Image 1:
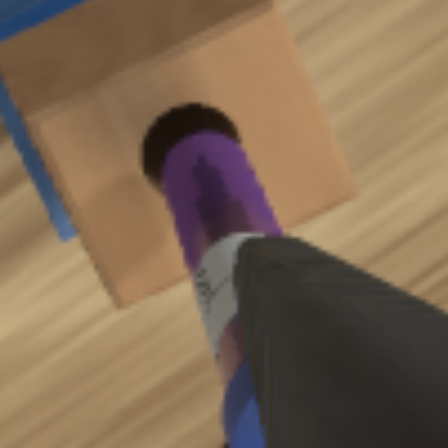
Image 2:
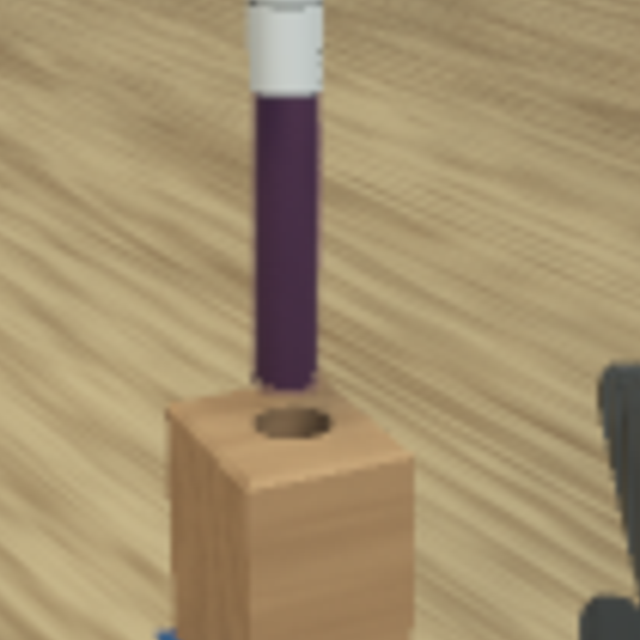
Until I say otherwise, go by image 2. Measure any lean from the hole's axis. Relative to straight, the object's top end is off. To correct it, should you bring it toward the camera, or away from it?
toward
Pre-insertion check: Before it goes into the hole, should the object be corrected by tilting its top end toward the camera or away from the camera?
Its top end should be tilted 6° toward the camera.
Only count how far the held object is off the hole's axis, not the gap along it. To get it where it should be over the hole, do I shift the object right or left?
right
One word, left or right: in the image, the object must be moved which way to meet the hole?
right
